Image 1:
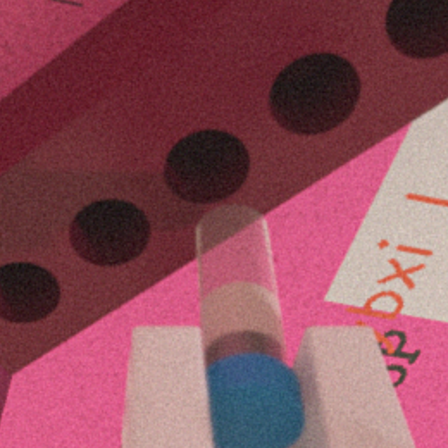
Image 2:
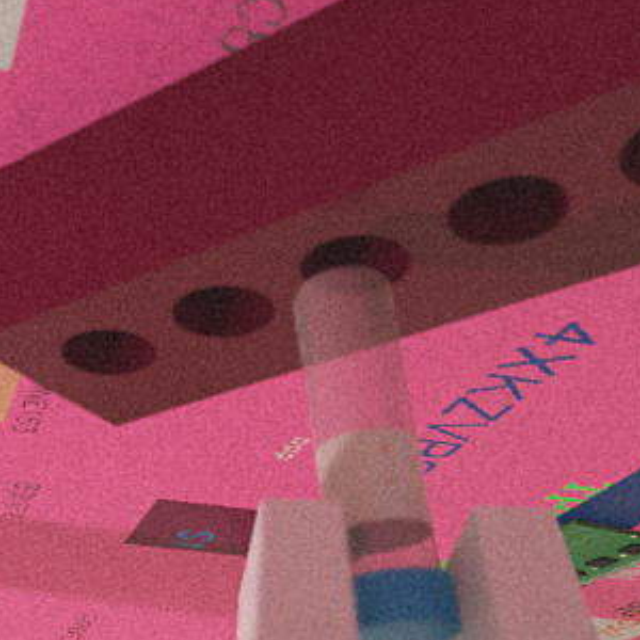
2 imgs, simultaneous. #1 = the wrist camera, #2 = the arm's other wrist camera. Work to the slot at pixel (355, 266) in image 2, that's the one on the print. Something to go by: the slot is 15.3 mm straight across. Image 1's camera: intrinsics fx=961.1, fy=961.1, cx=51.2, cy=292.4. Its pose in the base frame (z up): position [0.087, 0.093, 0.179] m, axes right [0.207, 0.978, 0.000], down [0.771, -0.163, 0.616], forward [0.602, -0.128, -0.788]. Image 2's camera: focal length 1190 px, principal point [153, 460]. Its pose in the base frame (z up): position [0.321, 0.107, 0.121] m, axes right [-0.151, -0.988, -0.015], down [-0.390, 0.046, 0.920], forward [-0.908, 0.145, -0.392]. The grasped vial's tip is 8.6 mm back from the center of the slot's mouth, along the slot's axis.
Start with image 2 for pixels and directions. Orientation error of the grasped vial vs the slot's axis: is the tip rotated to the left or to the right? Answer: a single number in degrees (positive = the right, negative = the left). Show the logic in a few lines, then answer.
Tip at [340, 290]
30 mm back along its center line: [375, 506]
If it were straight, that would be at [352, 507]
The difference has a component of 22.9 px to the right
At about 8.53 px/mm, that's 22.9 / 8.53 = 2.7 mm
Its rear end leans asin(2.7 / 30) = 5° that way, so its tip points to the left
Answer: -5
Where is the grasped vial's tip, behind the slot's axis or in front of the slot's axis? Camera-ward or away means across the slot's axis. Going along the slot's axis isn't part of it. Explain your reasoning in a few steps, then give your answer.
Image 2: tip at [340, 290], slot at [355, 266]
Image 1: tip at [231, 230], slot at [206, 167]
Let g be the gap along the axis, d the offset away from image 2's camera, and s the offset to the right in image 2
s ≈ -2.1 mm
In image 2 it looks 2.9 mm out along the axis: 0.85 g + 0.53 d = 2.9
In image 1 it looks 11.7 mm out along the axis: 0.53 g - 0.85 d - 0.06 s = 11.7
Solving: g = 8.6 mm, d = -8.3 mm
Answer: in front
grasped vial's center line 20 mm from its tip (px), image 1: [238, 302]
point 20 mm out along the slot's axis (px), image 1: [222, 231]
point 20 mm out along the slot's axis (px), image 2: [363, 396]
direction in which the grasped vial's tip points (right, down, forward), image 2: [-0.08, -0.91, 0.40]
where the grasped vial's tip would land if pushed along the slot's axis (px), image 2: [337, 233]
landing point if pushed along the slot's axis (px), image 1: [224, 204]
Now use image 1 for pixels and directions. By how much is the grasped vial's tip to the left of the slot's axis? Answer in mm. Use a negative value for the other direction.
-1.4
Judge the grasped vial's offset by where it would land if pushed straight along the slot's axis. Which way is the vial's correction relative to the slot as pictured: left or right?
Left
